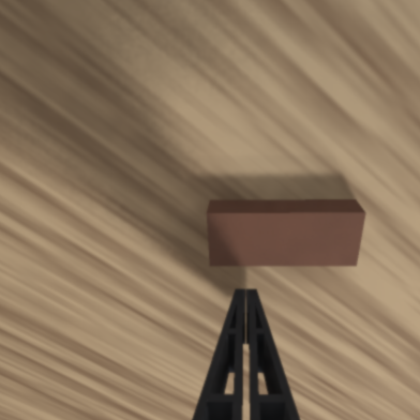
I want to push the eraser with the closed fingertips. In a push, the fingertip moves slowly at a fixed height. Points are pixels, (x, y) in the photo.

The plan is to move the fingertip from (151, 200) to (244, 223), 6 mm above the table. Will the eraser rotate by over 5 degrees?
No
